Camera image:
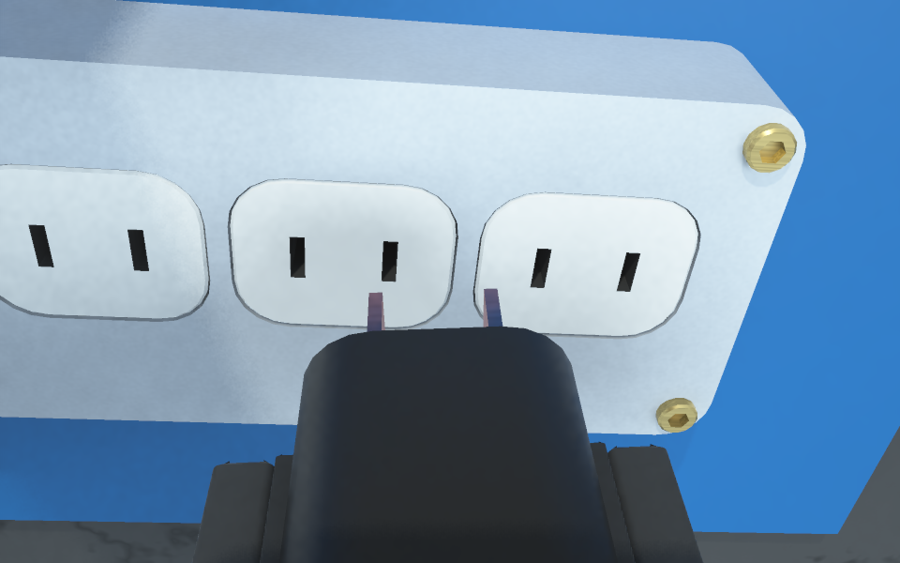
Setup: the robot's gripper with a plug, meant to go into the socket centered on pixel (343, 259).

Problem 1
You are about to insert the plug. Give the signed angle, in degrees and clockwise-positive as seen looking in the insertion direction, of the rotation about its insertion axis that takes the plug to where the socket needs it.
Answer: +6°
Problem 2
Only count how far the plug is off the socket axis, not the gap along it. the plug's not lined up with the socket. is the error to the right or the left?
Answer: to the right
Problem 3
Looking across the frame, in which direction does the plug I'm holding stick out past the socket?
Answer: To the right.
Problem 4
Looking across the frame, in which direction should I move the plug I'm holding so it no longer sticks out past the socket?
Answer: To the left.
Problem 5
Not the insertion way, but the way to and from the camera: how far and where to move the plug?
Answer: 8.9 mm farther from the camera
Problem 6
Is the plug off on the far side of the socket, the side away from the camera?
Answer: No
